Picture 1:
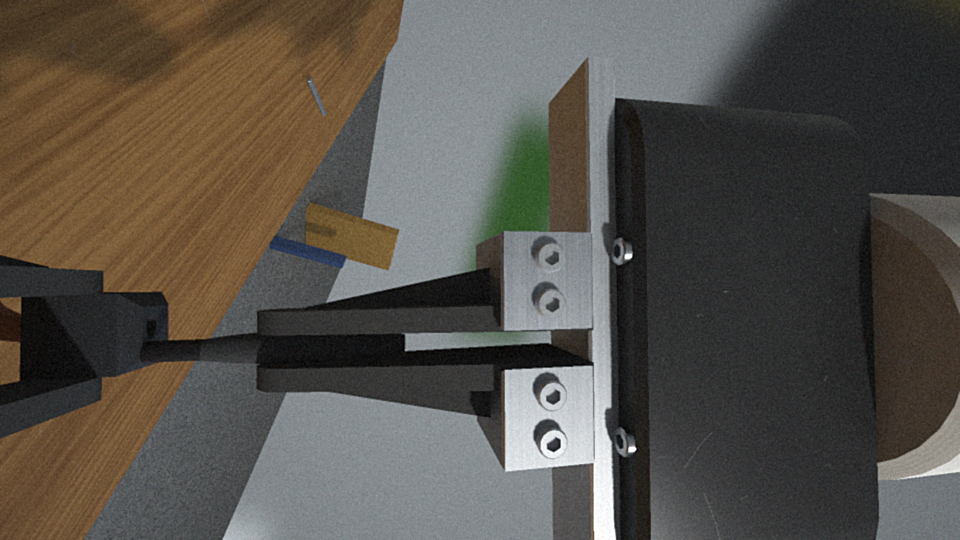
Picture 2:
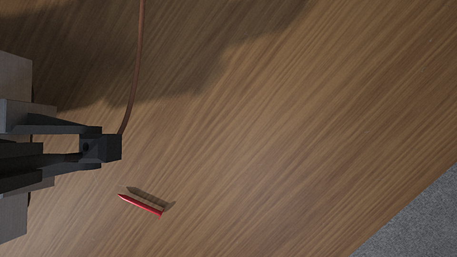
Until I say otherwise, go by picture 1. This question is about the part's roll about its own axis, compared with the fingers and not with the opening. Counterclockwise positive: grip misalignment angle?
-26.1°
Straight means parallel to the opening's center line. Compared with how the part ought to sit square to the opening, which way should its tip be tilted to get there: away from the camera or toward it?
Toward it
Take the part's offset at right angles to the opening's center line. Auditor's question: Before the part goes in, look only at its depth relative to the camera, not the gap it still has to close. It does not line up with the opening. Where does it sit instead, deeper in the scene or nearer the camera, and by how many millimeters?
Nearer the camera, 1.7 mm
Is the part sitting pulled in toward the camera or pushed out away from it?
Pulled in toward the camera, 1.7 mm.
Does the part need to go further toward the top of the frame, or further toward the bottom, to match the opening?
Further toward the top
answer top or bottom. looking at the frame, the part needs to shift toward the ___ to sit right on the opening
top
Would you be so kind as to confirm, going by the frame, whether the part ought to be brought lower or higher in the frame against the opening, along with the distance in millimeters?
Higher, 4.4 mm
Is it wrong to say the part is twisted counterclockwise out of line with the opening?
Yes
